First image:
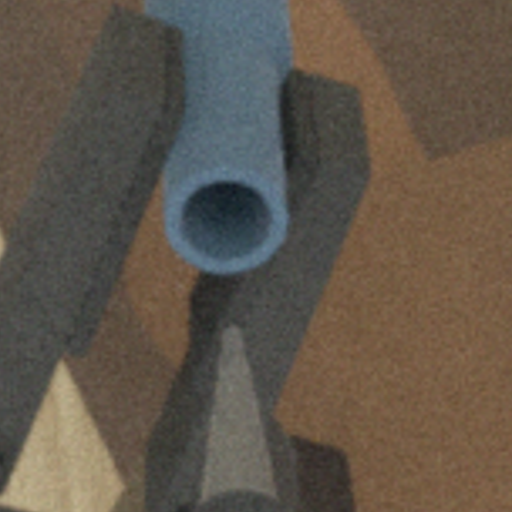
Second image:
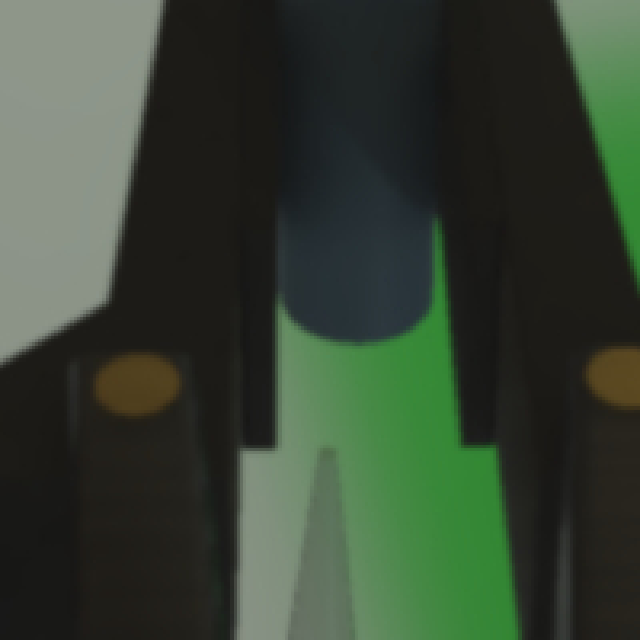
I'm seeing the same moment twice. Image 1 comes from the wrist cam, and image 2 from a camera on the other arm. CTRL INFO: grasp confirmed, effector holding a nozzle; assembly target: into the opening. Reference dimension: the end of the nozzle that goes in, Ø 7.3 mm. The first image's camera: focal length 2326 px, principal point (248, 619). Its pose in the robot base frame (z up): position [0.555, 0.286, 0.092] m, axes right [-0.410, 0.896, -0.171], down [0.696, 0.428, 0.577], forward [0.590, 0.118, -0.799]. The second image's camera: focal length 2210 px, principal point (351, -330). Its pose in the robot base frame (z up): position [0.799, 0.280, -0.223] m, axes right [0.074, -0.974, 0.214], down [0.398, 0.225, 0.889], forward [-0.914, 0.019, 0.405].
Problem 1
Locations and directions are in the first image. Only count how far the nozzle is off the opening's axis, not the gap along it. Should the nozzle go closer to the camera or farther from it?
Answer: Closer
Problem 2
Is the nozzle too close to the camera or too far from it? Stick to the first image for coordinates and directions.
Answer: Too far
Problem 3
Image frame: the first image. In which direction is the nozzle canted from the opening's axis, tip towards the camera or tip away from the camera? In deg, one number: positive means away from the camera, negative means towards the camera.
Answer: -4
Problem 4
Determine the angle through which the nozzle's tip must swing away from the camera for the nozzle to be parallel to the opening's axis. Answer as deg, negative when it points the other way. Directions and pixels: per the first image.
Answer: 4
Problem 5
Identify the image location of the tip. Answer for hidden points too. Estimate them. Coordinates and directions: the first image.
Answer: (232, 332)
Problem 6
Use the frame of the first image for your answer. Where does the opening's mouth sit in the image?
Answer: (225, 220)
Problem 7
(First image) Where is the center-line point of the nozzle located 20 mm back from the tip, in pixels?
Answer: (238, 471)
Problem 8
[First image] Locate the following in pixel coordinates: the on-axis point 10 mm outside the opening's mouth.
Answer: (228, 276)
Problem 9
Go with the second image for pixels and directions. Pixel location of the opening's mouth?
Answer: (356, 292)
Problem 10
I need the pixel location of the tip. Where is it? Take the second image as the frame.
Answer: (327, 453)
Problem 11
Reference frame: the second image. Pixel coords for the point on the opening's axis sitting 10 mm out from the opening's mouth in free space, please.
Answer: (355, 393)
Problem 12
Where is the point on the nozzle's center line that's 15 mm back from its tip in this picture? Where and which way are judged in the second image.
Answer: (322, 608)
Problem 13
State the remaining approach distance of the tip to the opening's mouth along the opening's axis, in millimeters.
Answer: 11.4 mm
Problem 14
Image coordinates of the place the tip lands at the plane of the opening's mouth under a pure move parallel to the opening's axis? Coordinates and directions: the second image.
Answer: (327, 335)
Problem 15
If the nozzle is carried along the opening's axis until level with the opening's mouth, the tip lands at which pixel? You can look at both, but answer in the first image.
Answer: (229, 268)
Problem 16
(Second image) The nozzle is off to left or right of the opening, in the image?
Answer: Left
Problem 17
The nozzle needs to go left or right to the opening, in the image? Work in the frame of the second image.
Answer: Right
